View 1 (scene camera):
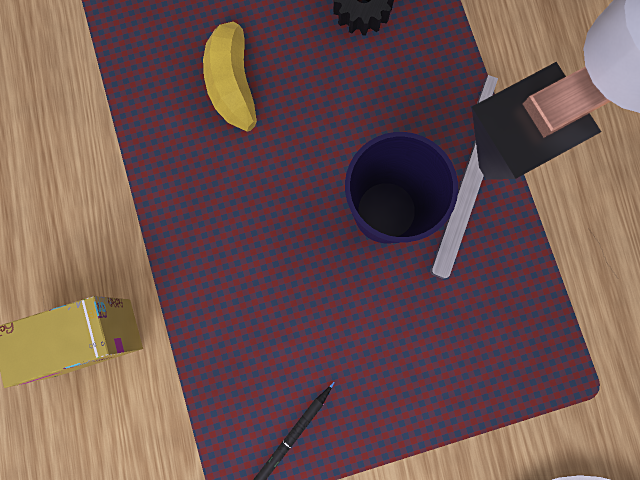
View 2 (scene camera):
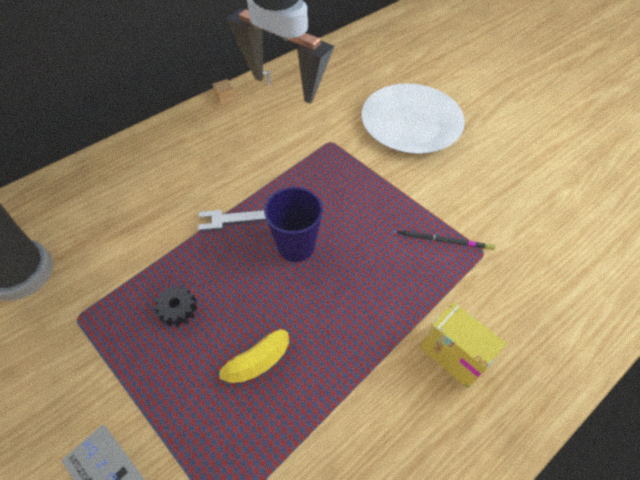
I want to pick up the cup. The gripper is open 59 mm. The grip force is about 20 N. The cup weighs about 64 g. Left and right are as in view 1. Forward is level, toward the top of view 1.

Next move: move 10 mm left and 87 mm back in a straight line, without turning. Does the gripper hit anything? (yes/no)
no
